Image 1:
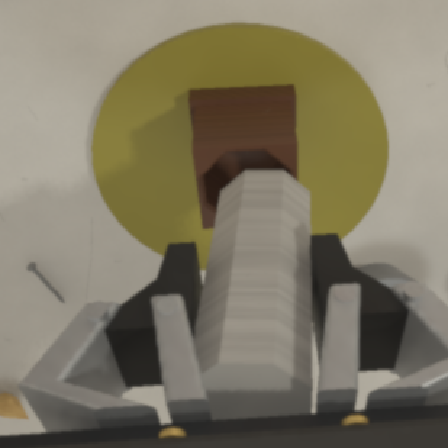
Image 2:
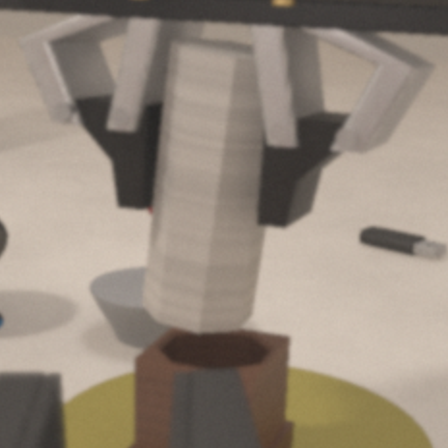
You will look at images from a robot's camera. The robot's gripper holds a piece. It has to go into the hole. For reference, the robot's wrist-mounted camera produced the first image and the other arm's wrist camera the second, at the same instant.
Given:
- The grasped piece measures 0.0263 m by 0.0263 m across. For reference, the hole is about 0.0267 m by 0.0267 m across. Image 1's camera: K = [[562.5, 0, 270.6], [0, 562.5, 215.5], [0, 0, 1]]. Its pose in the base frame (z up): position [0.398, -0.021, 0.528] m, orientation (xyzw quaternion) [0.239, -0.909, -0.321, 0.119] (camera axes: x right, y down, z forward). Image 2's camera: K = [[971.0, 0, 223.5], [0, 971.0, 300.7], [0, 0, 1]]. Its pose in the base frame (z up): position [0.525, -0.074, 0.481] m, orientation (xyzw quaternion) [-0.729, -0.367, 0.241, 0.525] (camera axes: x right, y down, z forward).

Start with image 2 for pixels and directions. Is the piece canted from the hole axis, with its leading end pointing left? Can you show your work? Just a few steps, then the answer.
Leading end at (197, 310)
50 mm back along its center line: (223, 117)
If it were straight, that would be at (202, 113)
The difference has a component of 20.5 px right
At about 4.19 px/mm, that's 20.5 / 4.19 = 4.9 mm
Its back end leans asin(4.9 / 50) = 6° that way, so its leading end points left
Final answer: Yes
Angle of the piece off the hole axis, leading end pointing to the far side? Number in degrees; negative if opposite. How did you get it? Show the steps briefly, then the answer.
If it were straight, the piece would be seen about 70° from end-on
It's seen about 67° from end-on
Its back end leans 70 - 67 = 3° to the near side, so its leading end points to the far side
Final answer: 3
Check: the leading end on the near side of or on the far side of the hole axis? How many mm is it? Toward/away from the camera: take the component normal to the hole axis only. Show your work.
Image 2: leading end at (197, 310), hole at (215, 346)
Image 1: leading end at (265, 206), hole at (247, 188)
Let g be the gap along the axis, d the offset away from image 2's camera, and s the offset to the right in image 2
s ≈ -4.9 mm
In image 2 it looks 9.3 mm out along the axis: 0.93 g + 0.38 d = 9.3
In image 1 it looks 5.6 mm out along the axis: 0.6 g + 0.75 d + 0.28 s = 5.6
Solving: g = 9.2 mm, d = 1.9 mm
Final answer: Far side, 1.9 mm
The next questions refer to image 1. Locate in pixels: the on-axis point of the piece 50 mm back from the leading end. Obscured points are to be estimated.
(254, 340)
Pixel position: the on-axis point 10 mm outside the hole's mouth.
(248, 208)
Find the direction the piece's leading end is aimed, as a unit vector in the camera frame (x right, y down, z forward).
[0.04, -0.64, 0.77]
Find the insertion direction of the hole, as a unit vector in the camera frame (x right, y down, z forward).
[-0.06, -0.64, 0.77]
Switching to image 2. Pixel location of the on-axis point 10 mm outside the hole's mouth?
(216, 310)
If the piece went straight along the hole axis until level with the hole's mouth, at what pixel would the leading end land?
(196, 343)
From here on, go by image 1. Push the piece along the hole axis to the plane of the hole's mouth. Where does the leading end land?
(264, 187)
